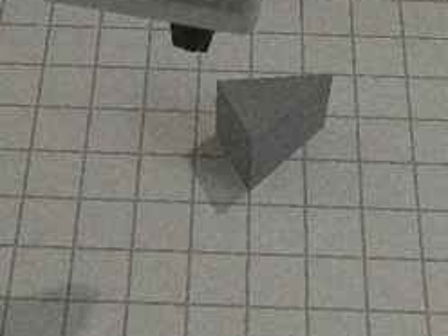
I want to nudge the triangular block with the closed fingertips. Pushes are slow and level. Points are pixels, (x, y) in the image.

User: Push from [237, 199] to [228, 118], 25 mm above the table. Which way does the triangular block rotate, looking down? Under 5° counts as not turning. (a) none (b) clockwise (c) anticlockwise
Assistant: b

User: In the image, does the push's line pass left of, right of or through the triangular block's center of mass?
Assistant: Left of it

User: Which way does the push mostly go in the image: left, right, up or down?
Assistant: up
